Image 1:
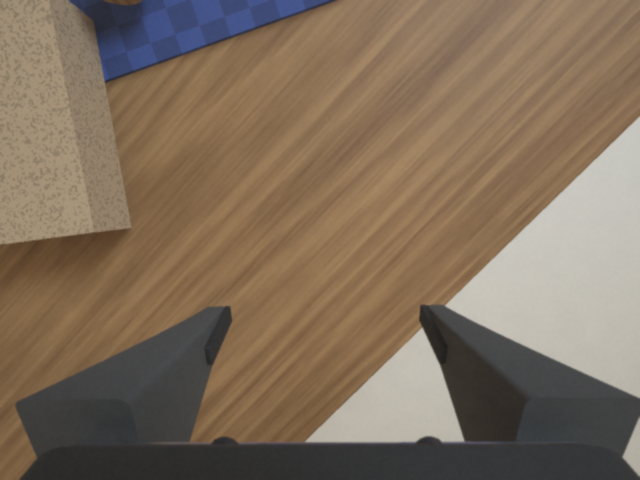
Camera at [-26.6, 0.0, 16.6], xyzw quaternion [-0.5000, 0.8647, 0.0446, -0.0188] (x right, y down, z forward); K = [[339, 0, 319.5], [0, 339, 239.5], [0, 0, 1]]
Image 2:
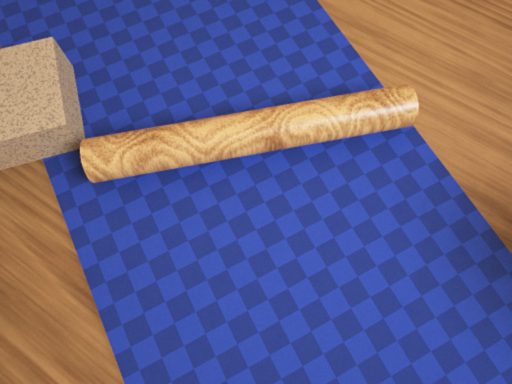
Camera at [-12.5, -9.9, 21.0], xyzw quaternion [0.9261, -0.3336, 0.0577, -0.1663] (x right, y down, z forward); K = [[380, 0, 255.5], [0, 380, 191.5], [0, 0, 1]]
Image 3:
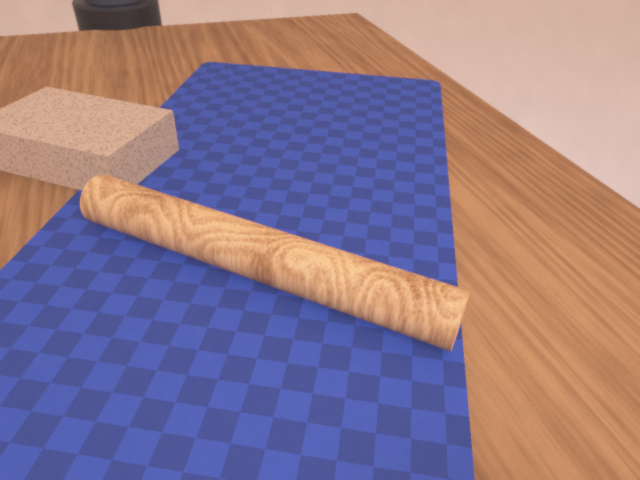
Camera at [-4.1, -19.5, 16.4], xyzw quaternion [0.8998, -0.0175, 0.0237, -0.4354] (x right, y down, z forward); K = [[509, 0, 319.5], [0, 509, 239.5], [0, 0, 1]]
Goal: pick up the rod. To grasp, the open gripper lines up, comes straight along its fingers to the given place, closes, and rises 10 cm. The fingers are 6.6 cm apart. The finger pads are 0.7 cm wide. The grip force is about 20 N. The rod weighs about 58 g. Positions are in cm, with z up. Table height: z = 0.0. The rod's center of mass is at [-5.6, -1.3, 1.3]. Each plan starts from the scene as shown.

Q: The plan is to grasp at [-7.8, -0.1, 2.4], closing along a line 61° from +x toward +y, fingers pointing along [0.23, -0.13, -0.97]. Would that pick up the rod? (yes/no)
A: no

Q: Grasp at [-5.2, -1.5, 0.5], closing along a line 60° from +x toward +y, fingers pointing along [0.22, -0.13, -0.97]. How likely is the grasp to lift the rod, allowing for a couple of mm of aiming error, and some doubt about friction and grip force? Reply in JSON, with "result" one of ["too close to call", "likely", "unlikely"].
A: {"result": "likely"}

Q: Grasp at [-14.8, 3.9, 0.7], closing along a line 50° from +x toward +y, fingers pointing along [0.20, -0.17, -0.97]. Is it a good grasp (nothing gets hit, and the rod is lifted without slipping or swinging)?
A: No

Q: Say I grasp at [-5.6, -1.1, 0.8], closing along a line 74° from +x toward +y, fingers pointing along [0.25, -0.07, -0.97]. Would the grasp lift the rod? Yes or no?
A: Yes

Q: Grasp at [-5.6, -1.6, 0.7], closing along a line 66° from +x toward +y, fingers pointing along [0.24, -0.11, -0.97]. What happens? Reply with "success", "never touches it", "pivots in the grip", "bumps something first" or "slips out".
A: success

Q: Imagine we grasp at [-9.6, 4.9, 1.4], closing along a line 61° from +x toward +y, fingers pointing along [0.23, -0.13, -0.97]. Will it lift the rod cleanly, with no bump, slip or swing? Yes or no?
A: No

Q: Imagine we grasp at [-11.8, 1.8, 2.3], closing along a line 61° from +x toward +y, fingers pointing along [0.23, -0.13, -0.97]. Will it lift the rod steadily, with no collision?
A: No.

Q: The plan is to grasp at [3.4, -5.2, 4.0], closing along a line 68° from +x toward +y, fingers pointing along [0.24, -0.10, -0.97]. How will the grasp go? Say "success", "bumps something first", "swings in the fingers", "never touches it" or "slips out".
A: never touches it

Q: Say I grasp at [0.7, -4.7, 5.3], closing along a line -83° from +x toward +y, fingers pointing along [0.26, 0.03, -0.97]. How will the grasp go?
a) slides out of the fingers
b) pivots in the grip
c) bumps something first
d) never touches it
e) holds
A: d

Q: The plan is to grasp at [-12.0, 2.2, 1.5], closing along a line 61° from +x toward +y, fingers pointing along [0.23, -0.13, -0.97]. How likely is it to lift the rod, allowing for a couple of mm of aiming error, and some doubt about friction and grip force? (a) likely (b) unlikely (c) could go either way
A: a

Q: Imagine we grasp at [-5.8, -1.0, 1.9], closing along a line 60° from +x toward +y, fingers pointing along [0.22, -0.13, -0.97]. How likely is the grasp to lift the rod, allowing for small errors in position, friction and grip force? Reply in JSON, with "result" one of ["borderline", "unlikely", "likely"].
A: {"result": "borderline"}
